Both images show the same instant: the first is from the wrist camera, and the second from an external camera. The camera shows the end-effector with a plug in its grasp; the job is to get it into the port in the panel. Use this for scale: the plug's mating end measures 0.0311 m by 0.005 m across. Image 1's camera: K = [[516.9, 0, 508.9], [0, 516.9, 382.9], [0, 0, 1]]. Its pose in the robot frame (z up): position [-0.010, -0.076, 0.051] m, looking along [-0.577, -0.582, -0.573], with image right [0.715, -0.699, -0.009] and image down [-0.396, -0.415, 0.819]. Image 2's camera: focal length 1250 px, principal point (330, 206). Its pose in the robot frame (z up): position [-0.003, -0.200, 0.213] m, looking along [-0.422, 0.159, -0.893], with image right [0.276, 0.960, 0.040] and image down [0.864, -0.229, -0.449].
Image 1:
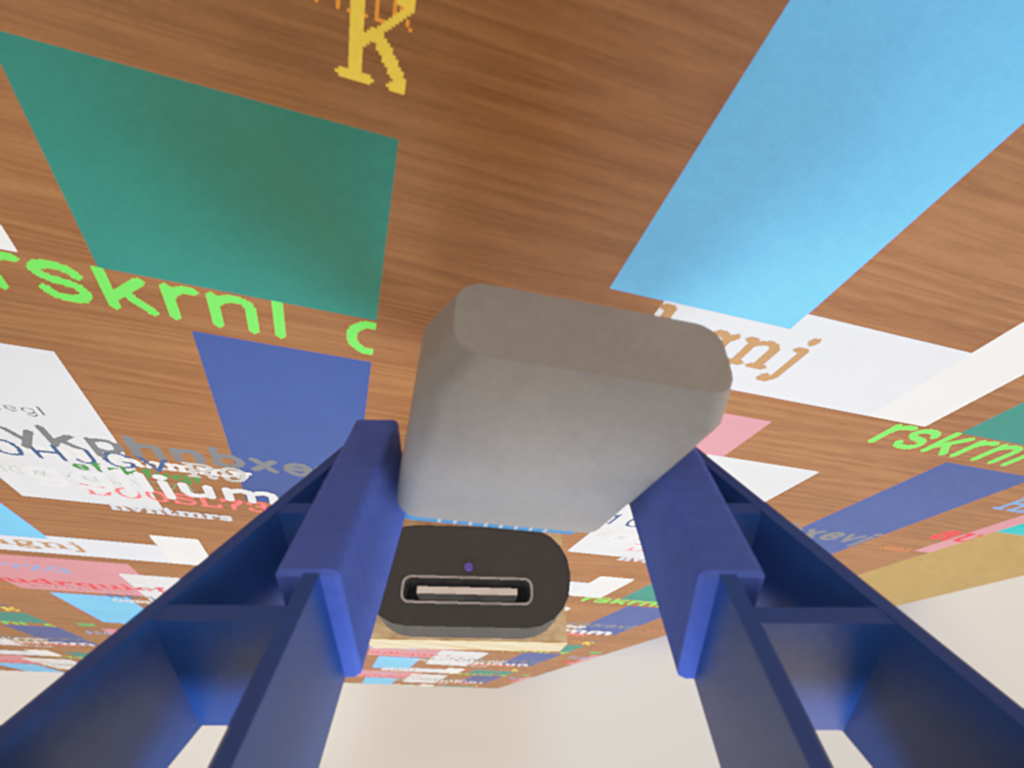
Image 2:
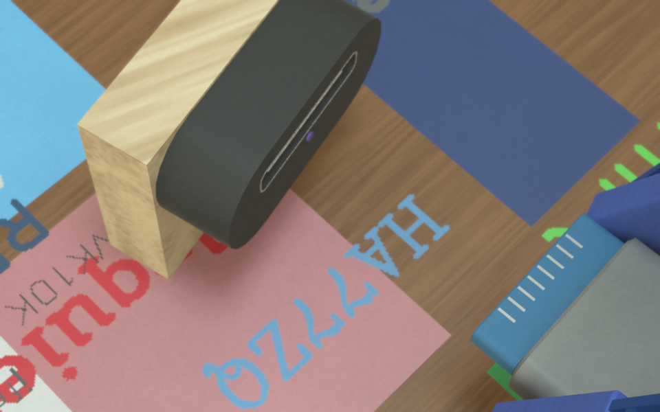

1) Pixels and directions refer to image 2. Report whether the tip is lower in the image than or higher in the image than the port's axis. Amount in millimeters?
5.0 mm lower
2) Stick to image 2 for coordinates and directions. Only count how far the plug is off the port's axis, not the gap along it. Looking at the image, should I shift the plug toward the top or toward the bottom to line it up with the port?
Shift it toward the top of the image.
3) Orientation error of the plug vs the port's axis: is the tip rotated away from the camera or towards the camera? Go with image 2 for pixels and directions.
Away
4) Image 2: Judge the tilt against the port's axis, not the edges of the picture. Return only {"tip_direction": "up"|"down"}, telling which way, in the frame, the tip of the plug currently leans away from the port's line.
{"tip_direction": "up"}
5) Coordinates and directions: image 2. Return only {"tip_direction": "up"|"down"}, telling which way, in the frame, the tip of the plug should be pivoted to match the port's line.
{"tip_direction": "down"}
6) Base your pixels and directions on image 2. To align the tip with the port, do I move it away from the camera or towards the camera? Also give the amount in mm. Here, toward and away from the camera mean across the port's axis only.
0.3 mm away
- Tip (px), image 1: (492, 513)
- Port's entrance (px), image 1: (467, 590)
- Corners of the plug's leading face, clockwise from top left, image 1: (405, 491), (574, 508), (576, 535), (401, 519)
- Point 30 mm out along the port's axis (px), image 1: (466, 553)
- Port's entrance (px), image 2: (309, 120)
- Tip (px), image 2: (527, 275)
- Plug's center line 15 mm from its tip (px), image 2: (597, 331)
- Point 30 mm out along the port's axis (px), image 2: (455, 201)
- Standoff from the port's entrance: 47.1 mm
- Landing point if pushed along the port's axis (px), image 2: (295, 144)
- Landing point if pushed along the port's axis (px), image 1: (486, 582)
